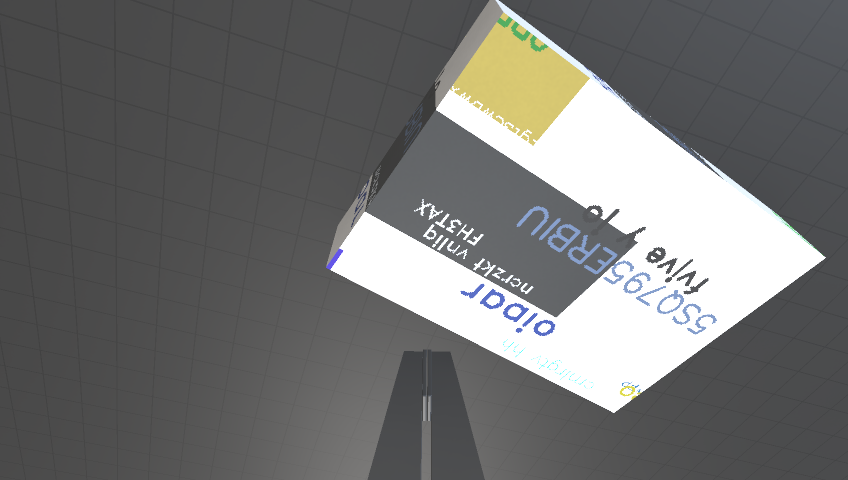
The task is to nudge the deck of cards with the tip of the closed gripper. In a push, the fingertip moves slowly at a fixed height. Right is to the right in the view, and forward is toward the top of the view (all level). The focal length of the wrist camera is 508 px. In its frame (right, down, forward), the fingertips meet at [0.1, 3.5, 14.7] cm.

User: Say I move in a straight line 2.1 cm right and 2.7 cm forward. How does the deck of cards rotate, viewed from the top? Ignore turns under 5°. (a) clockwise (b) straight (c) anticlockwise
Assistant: b

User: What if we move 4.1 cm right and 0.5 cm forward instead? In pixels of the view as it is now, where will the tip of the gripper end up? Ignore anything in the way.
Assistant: [571, 351]

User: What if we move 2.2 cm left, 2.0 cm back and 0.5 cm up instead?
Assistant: [353, 420]

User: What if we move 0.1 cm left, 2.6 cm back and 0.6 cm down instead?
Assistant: [424, 403]

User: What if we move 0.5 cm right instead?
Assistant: [443, 362]
